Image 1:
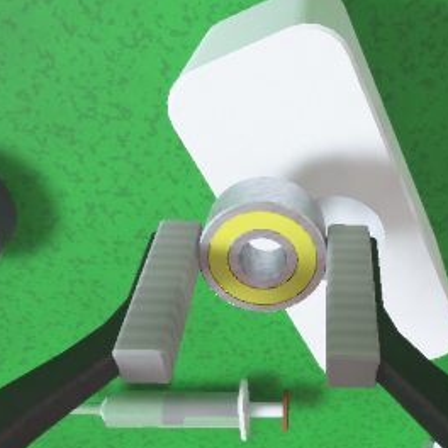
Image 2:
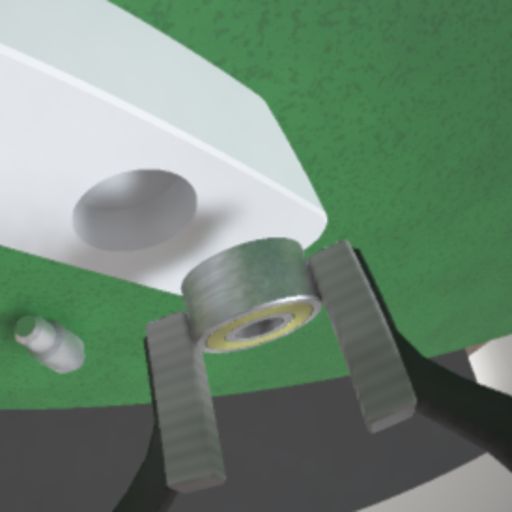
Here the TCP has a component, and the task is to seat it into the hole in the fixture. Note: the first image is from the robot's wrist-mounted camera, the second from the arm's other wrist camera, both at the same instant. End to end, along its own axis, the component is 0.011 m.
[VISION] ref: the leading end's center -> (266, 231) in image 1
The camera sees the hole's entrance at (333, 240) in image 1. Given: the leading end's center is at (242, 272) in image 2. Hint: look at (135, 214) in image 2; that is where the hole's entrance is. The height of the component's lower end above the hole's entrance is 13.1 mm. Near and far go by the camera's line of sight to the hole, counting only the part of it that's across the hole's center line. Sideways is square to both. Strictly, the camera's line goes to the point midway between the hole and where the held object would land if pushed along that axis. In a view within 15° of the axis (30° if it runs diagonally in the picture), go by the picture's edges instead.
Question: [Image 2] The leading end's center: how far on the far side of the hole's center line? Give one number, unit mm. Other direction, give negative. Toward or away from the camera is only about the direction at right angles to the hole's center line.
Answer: 8

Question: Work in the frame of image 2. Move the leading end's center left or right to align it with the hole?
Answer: left

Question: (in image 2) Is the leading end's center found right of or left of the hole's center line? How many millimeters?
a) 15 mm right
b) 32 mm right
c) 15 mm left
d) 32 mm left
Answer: a

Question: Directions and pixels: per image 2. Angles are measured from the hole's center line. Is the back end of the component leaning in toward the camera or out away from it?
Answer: away
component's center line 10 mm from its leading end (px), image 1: (263, 257)
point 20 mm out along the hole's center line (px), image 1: (334, 299)
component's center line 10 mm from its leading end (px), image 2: (258, 324)
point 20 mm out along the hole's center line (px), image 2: (157, 312)
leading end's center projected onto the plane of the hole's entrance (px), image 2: (222, 214)
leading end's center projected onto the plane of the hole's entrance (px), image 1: (271, 196)

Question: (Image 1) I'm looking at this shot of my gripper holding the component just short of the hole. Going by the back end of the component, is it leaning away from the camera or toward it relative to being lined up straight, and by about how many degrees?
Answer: Toward the camera, 5.8°
